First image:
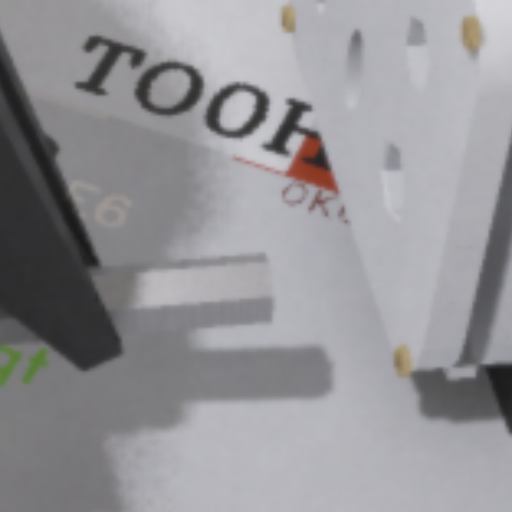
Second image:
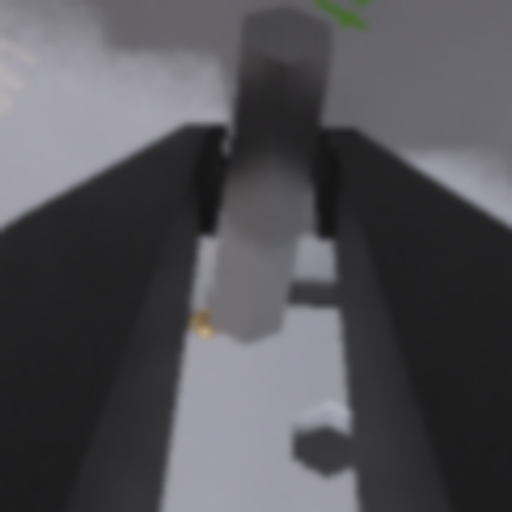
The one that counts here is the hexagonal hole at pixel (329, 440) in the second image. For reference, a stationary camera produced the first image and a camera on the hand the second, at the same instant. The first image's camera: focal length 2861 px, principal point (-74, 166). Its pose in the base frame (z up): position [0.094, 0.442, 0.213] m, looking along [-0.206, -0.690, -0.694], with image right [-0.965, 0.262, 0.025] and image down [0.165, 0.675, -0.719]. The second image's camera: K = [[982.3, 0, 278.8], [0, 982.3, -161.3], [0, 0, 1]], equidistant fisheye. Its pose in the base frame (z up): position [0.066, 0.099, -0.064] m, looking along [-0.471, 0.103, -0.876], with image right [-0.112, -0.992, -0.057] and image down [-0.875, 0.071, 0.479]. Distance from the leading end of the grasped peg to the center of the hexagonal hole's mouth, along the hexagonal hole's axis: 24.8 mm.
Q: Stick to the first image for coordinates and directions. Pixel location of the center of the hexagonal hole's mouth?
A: (393, 180)

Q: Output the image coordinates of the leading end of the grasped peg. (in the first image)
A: (269, 287)

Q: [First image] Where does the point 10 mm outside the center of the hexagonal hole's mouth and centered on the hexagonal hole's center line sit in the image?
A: (338, 184)

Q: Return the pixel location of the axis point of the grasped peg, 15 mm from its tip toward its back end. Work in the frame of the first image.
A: (184, 294)

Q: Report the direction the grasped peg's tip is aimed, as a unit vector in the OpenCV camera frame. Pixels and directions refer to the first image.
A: [1.00, -0.09, -0.02]

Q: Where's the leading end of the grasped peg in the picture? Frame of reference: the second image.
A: (246, 313)

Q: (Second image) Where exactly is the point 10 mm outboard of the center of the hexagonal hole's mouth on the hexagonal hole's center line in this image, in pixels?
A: (333, 414)

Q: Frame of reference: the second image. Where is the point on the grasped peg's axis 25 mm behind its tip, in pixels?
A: (262, 203)

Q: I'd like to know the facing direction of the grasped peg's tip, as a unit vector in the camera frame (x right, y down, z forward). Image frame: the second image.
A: [-0.11, 0.91, 0.39]

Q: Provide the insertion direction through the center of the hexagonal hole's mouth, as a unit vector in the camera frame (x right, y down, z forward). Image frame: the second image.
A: [-0.02, 0.88, 0.48]

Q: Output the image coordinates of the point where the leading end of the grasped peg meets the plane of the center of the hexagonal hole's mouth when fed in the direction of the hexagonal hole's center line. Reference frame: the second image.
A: (246, 389)

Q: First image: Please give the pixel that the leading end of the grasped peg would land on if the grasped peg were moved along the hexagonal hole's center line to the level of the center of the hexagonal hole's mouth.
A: (406, 276)

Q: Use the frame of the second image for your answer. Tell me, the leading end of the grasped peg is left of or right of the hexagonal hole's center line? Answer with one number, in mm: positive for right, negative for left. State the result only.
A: -14.8

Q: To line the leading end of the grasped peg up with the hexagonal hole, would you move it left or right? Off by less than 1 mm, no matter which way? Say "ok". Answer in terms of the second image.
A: right

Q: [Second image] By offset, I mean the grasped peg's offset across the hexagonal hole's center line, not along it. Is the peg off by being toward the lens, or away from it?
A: Away from the lens, 9.5 mm.

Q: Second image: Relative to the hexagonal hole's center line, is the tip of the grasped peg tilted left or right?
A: left

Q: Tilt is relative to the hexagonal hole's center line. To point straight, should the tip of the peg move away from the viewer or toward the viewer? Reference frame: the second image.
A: away

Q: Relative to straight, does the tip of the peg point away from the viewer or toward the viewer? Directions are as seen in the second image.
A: toward
